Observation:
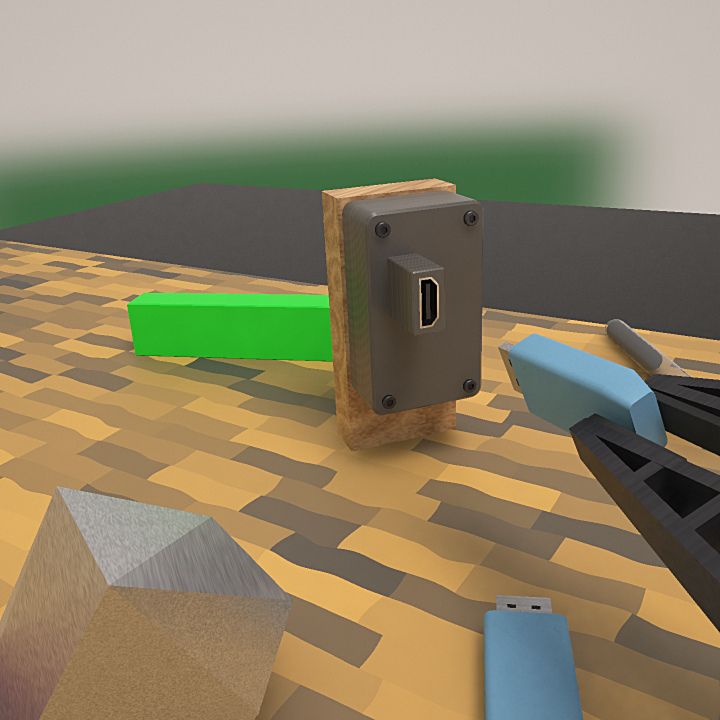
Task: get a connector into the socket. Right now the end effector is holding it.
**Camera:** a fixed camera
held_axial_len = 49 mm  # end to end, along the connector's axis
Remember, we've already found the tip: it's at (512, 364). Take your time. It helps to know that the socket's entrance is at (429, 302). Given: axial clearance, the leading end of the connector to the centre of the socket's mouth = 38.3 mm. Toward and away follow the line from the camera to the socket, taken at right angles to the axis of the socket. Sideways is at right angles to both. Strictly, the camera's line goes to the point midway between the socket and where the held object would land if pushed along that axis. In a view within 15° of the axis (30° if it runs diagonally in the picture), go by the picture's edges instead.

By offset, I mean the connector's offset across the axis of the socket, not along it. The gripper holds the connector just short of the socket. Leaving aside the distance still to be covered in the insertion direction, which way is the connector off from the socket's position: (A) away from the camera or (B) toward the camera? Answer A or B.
A

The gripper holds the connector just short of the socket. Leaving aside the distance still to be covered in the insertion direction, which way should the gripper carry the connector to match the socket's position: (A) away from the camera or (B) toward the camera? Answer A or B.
B

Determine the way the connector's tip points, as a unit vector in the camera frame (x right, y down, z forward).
[-0.40, -0.25, 0.88]

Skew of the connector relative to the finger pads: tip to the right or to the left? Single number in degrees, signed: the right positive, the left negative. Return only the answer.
-3.5

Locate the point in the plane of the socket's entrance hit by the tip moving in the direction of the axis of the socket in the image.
(448, 321)

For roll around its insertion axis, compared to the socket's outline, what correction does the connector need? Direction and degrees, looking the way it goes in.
Clockwise 20.3°

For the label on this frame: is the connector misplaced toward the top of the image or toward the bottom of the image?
Bottom

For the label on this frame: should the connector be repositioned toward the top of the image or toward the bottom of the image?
Top

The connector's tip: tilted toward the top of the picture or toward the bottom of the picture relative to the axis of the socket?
down

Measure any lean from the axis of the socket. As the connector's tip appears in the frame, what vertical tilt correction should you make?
Tip tilted up
